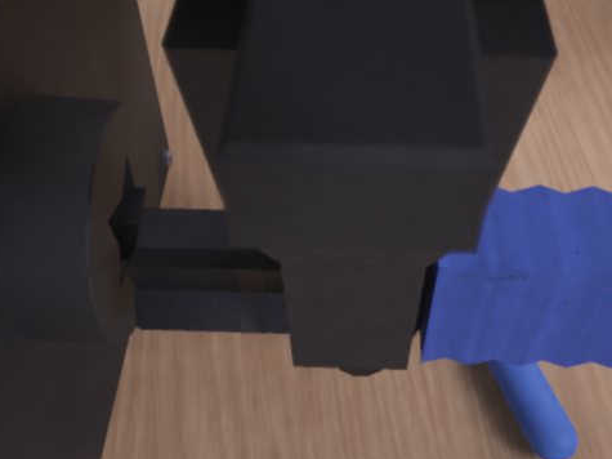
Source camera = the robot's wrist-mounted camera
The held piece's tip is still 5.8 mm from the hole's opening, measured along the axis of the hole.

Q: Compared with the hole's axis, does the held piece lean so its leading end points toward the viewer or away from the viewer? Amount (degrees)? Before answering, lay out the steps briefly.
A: If it were straight, the held piece would be seen about 75° from end-on
It's seen about 73° from end-on
Its rear end leans 75 - 73 = 2° toward the viewer, so its leading end points away from the viewer
So: 2 degrees away
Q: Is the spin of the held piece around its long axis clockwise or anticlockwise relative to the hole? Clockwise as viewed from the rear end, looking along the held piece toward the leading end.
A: clockwise
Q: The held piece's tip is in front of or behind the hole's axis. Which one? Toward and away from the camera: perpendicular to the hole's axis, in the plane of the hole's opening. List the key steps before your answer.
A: Leading end at (143,269), hole at (129,223)
Gap along the axis ≈ 5.8 mm
Pushed straight in, it lands at (105,266)
Its miss has a component of 22.5 px toward the viewer
Scale that way ≈ 1.87 px/mm
Offset = 22.5 / 1.87 = 12.0 mm
So: in front
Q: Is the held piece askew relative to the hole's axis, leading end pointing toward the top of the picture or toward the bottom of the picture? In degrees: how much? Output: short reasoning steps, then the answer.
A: Leading end at (143,269)
50 mm back along its center line: (473,278)
If it were straight, that would be at (470,289)
The difference has a component of 11.3 px toward the top of the picture
At about 6.57 px/mm, that's 11.3 / 6.57 = 1.7 mm
Its rear end leans asin(1.7 / 50) = 2° that way, so its leading end points toward the bottom of the picture
So: 2 degrees down
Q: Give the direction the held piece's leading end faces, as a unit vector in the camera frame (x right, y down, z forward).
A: [-1.00, -0.03, 0.01]
